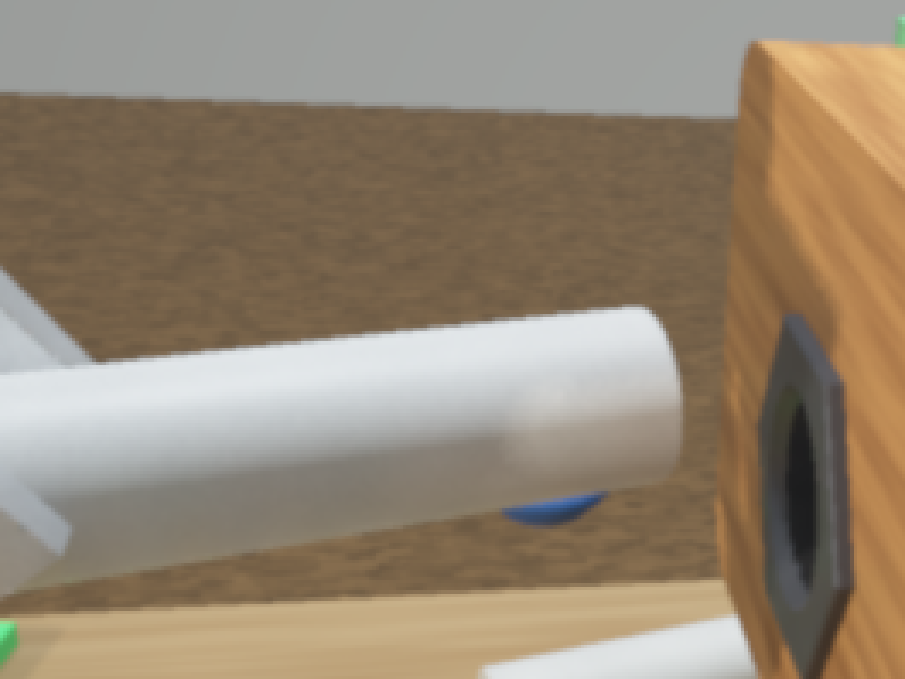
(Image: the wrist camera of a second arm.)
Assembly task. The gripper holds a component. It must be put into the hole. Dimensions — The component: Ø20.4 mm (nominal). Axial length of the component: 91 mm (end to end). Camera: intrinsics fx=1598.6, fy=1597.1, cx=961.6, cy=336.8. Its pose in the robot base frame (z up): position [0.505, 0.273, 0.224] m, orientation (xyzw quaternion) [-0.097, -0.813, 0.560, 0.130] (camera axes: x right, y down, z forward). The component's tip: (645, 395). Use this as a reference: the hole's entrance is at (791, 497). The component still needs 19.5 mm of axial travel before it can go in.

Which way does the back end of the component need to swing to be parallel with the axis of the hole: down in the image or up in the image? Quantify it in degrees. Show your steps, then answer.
Tip at (645, 395)
50 mm back along its center line: (171, 460)
If it were straight, that would be at (169, 406)
The difference has a component of 56.3 px down in the image
At about 9.75 px/mm, that's 56.3 / 9.75 = 5.8 mm
Its back end leans asin(5.8 / 50) = 7° that way, so its tip points up in the image
Final answer: 7° up

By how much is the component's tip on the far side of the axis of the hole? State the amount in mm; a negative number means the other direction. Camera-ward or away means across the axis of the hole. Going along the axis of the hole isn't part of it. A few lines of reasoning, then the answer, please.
Tip at (645, 395), hole at (791, 497)
Gap along the axis ≈ 19.5 mm
Pushed straight in, it lands at (810, 391)
Its miss has a component of 21.5 px towards the camera
Scale that way ≈ 1.81 px/mm
Offset = 21.5 / 1.81 = 11.9 mm
Final answer: -11.9

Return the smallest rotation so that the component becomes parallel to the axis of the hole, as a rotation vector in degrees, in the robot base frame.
[0, 0, -16]

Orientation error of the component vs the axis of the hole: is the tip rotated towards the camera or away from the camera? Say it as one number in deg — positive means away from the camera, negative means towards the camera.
14

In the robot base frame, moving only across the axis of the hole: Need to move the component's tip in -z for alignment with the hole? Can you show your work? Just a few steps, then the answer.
Move down in the image ≈ 12.9 mm, along [0.00, 0.42, -0.91]
Move away from the camera ≈ 11.9 mm, along [0.00, -0.91, -0.42]
z: 12.9 × -0.91 + 11.9 × -0.42 = -16.7 mm
Final answer: yes

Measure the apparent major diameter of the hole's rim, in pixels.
194

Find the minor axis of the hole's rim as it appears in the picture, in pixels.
42

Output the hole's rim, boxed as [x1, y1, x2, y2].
[771, 400, 814, 594]

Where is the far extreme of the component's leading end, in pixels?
(614, 401)

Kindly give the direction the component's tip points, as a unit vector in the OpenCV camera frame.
[0.83, -0.11, 0.54]
